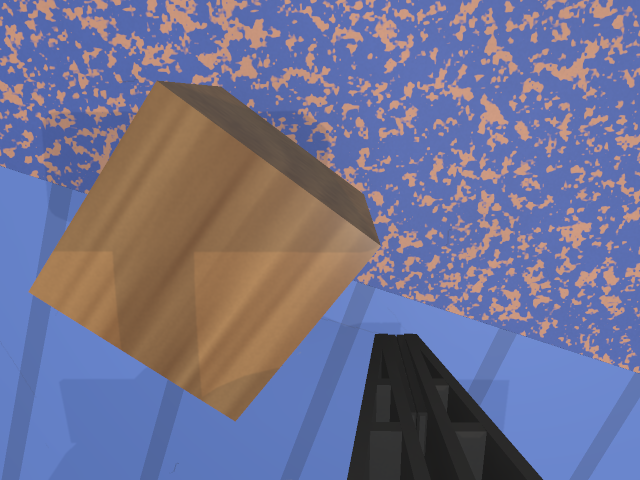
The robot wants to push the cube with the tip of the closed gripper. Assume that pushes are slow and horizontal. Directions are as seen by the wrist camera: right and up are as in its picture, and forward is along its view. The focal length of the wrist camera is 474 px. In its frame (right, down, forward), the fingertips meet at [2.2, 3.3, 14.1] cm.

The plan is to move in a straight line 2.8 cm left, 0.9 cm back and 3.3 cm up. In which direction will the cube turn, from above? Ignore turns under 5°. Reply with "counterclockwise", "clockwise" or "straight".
counterclockwise
